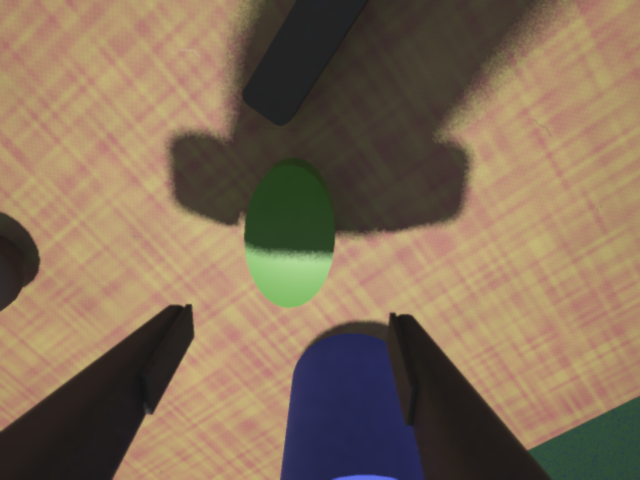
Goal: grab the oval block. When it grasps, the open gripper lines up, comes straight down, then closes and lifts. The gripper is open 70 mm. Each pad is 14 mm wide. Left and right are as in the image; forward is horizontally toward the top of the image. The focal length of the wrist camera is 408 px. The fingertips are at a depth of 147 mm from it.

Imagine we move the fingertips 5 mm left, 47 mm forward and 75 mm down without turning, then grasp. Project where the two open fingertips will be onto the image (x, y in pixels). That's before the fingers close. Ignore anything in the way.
[219, 156] and [361, 162]

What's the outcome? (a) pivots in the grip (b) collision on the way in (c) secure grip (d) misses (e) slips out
e
